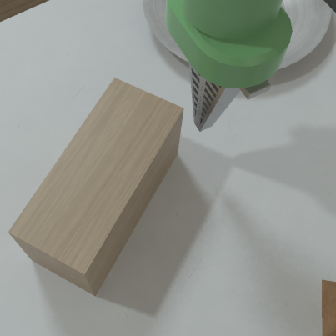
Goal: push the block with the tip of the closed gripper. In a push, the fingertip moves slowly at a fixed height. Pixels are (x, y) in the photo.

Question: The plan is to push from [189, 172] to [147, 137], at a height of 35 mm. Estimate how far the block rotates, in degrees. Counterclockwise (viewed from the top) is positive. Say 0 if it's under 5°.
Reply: 24
